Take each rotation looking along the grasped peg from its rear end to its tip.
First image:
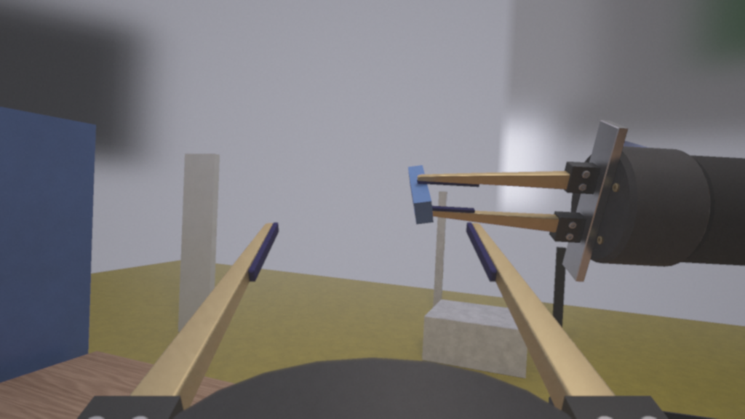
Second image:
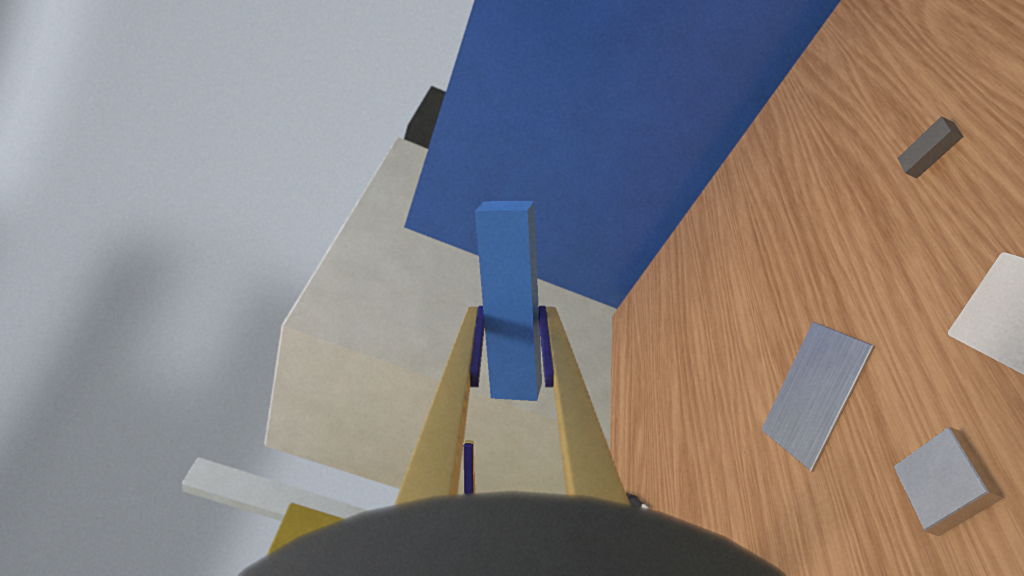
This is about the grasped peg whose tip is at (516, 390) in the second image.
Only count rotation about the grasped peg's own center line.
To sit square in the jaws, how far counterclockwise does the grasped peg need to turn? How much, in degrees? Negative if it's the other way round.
11
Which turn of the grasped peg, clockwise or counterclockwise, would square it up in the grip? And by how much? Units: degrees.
11° counterclockwise
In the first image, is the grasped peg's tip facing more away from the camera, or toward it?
Toward
